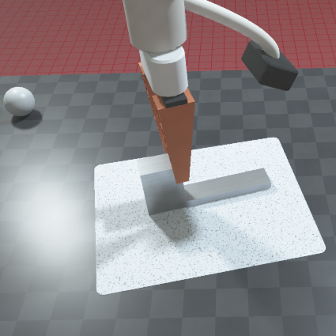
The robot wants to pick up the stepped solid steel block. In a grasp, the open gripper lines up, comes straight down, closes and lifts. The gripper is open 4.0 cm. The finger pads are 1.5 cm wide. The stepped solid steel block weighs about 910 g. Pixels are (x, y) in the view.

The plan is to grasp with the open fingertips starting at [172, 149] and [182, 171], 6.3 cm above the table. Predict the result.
It's held firmly, and lifts cleanly.
